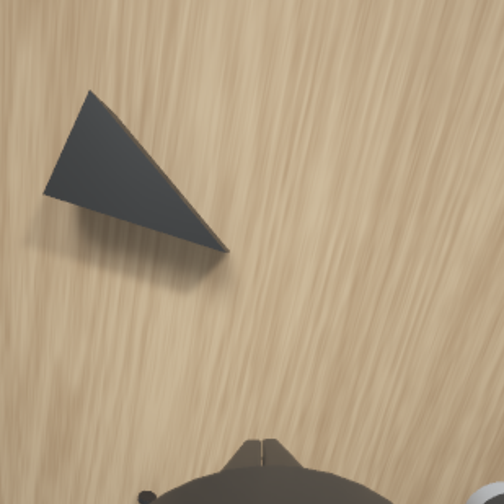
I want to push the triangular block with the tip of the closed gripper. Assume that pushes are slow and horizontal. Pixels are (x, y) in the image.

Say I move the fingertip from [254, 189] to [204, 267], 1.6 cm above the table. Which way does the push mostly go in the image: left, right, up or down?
down

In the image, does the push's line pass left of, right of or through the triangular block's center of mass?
Right of it

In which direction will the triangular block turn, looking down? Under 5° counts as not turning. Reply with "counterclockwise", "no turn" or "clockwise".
clockwise
